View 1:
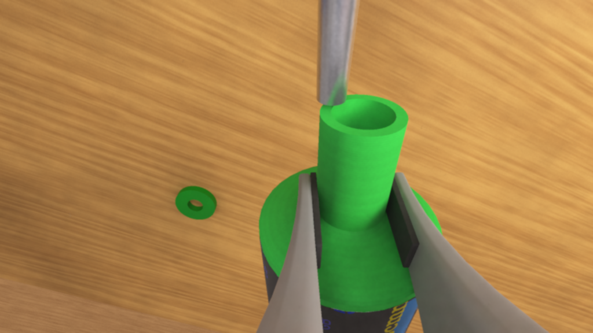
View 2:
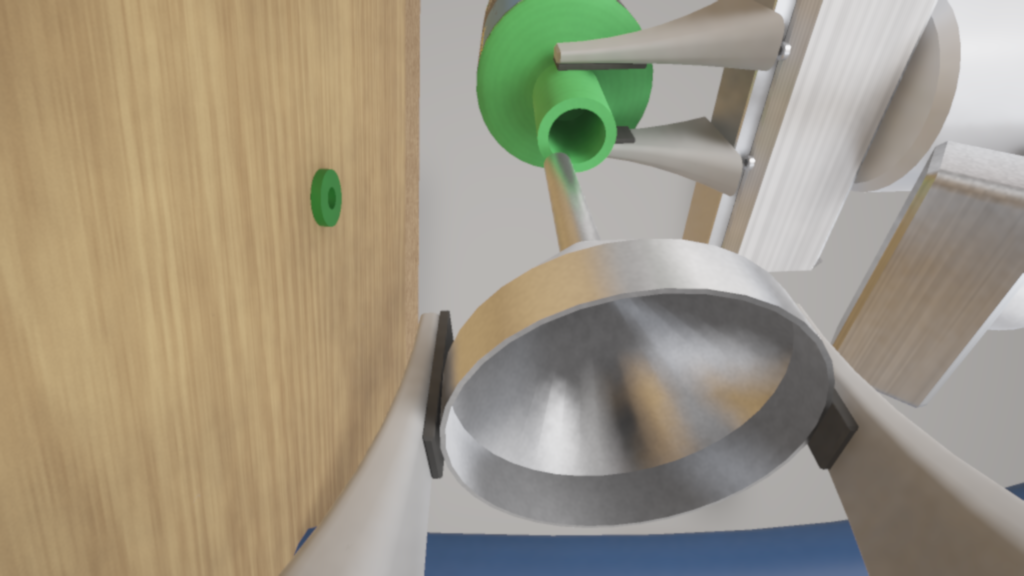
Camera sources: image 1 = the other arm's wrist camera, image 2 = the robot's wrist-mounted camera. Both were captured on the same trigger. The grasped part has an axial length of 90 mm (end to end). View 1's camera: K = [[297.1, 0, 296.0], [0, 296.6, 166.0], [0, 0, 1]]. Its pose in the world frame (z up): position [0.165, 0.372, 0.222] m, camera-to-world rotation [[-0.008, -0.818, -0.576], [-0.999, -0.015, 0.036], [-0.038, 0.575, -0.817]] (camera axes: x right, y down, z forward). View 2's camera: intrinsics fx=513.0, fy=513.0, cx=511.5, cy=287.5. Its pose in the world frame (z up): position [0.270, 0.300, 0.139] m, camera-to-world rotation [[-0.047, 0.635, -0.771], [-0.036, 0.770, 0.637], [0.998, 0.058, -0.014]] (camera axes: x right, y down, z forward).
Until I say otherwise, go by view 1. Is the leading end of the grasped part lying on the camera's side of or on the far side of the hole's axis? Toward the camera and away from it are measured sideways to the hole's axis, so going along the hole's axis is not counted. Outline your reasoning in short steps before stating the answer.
View 1: tip at [331, 98], hole at [363, 113]
View 2: tip at [557, 165], hole at [576, 136]
Let g be the gap along the axis, d the offset away from view 1's camera, and s the offset to the right in view 1
s ≈ -8.4 mm
In view 1 it looks 2.9 mm out along the axis: 0.89 g + 0.46 d + 0.03 s = 2.9
In view 2 it looks -7.2 mm across the axis (right is positive): -0.88 d + 0.48 s = -7.2
Solving: g = 1.7 mm, d = 3.6 mm
=> Far side
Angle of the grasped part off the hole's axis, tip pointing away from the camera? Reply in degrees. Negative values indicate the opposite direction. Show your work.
Tip at [331, 98]
20 mm back along its center line: [337, 14]
If it were straight, that would be at [336, 13]
The difference has a component of 1.0 px towards the camera
At about 1.06 px/mm, that's 1.0 / 1.06 = 0.9 mm
Its back end leans asin(0.9 / 20) = 3° that way, so its tip points away from the camera
=> 3
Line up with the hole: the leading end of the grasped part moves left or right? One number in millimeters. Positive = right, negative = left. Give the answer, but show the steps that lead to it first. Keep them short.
Tip at [331, 98], hole at [363, 113]
Gap along the axis ≈ 1.6 mm
Pushed straight in, it lands at [330, 104]
Its miss has a component of 33.1 px left
Scale that way ≈ 3.94 px/mm
Offset = 33.1 / 3.94 = 8.4 mm
=> 8.4
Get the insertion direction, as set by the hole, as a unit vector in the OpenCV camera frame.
[0.01, 0.78, 0.62]
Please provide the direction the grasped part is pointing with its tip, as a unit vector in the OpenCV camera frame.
[0.01, 0.75, 0.66]
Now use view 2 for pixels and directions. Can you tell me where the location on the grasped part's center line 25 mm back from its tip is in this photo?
[570, 210]
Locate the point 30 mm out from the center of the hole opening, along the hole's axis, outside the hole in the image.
[591, 190]
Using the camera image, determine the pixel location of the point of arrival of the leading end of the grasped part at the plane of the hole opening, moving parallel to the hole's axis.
[557, 162]
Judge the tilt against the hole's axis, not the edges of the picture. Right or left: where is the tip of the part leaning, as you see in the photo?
left
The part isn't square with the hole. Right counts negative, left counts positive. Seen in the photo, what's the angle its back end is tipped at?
-3°
